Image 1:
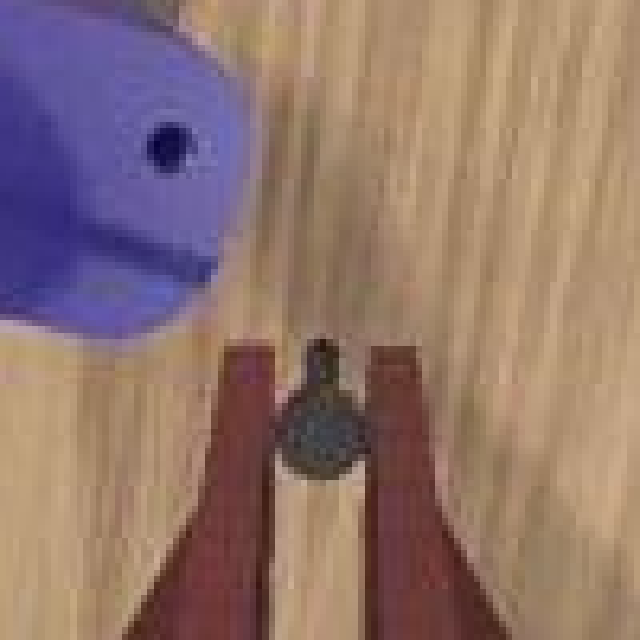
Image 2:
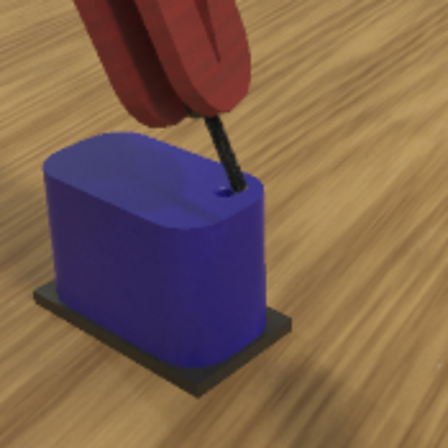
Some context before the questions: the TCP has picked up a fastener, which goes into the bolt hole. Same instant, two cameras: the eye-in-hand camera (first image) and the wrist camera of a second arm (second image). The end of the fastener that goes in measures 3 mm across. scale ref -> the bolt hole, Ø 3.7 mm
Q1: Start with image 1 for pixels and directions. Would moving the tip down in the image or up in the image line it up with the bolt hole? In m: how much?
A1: Up, 0.0159 m
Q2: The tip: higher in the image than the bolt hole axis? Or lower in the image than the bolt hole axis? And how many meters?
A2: Lower, 0.0159 m
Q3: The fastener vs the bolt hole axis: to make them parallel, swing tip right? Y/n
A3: No
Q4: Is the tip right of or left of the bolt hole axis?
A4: Right
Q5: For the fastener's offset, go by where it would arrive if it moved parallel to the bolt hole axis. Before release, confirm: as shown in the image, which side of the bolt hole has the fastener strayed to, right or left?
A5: Right
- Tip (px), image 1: (321, 353)
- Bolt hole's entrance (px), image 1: (170, 148)
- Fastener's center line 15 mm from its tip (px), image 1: (320, 422)
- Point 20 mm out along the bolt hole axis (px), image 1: (247, 215)
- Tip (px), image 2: (240, 189)
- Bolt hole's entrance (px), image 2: (225, 191)
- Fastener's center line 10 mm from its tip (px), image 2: (219, 138)
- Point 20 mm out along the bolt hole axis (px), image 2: (222, 97)
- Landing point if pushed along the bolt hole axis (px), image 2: (241, 239)
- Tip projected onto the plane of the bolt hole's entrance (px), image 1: (282, 315)
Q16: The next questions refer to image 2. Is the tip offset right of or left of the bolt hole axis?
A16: Right
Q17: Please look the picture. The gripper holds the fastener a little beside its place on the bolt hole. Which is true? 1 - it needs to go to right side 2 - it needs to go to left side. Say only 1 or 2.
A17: 2
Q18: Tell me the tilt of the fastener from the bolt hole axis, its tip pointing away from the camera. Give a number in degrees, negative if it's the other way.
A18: -8
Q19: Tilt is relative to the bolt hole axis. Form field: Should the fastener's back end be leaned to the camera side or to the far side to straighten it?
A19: The back end should be leaned 8° to the camera side.
